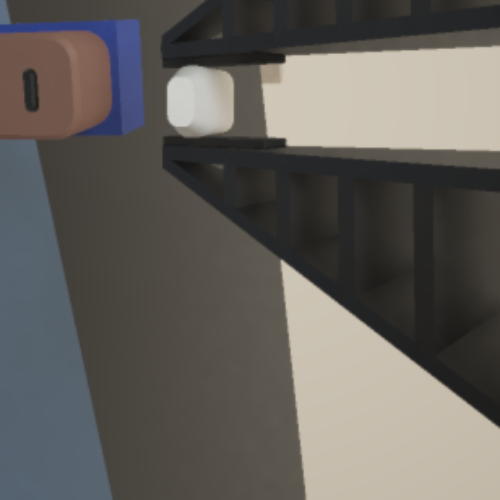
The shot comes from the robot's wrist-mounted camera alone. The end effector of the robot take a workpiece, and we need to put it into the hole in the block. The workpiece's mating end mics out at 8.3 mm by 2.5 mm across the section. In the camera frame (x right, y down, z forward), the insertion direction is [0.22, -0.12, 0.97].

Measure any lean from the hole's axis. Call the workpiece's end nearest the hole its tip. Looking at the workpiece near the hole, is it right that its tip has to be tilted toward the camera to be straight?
Yes
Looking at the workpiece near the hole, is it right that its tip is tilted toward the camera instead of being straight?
No
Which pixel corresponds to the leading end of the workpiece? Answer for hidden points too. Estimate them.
[226, 101]
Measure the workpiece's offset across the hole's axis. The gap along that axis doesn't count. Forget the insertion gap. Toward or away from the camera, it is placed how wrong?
Too much toward the camera
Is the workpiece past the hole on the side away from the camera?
No
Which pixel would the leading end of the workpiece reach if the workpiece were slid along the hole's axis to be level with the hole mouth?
[235, 96]
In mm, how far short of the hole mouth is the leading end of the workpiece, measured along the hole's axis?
7 mm
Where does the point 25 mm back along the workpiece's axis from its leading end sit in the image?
[188, 101]
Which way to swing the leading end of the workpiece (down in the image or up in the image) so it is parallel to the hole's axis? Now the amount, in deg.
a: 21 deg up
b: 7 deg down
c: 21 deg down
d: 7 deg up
d
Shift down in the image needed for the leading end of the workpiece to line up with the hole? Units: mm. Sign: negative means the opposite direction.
-13
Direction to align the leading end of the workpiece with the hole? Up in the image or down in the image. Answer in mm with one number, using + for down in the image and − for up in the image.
-13
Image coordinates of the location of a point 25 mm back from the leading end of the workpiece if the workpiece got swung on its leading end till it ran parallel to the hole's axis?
[188, 123]
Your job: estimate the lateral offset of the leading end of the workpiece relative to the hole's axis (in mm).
41 mm
